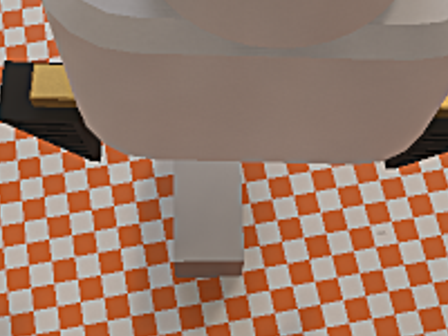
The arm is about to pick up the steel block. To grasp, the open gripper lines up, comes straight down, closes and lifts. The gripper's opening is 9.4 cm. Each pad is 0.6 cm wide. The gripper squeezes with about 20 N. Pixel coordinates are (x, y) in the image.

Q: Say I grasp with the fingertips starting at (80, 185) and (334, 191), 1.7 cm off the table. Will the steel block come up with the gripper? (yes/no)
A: yes
